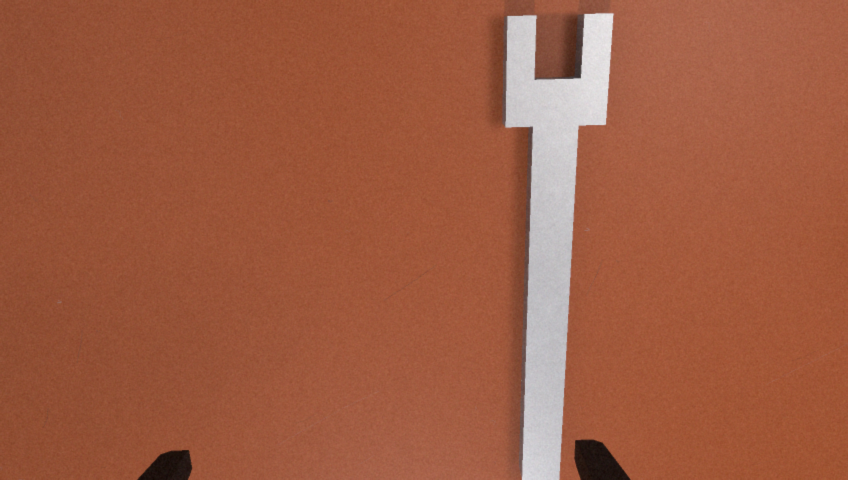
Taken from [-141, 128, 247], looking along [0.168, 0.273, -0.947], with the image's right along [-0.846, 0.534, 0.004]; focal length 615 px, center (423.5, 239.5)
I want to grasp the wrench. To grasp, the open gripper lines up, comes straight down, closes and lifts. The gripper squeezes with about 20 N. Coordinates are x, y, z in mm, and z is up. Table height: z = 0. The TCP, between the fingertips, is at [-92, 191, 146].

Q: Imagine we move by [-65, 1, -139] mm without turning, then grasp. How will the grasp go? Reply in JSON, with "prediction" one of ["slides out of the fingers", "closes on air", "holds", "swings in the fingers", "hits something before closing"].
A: {"prediction": "holds"}

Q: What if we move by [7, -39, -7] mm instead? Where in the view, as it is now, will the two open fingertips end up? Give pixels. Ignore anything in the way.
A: [48, 310] and [440, 300]

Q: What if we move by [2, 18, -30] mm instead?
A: [269, 434] and [570, 426]

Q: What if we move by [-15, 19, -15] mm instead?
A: [321, 445] and [659, 436]

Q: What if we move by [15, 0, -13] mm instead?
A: [158, 450] and [500, 441]

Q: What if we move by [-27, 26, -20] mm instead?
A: [382, 432] and [710, 423]
